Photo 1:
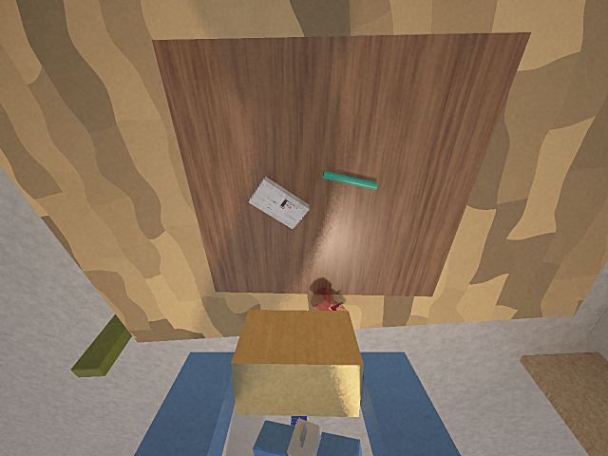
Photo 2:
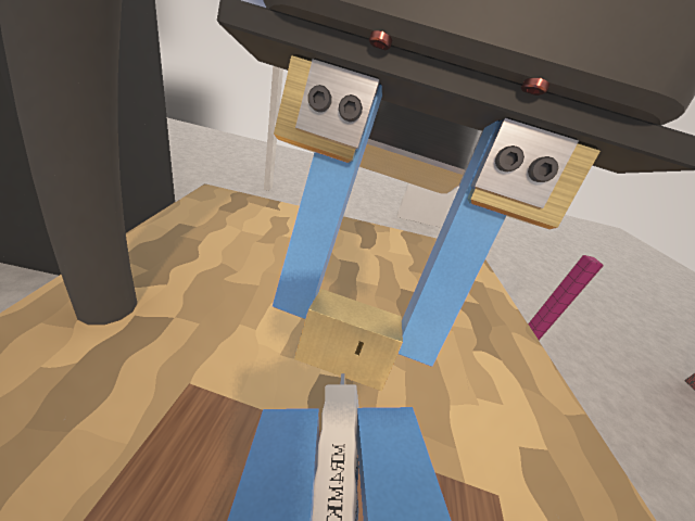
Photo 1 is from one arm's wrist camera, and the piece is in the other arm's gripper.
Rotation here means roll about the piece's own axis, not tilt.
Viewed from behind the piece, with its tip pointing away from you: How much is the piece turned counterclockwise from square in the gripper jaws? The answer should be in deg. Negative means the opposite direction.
5.9
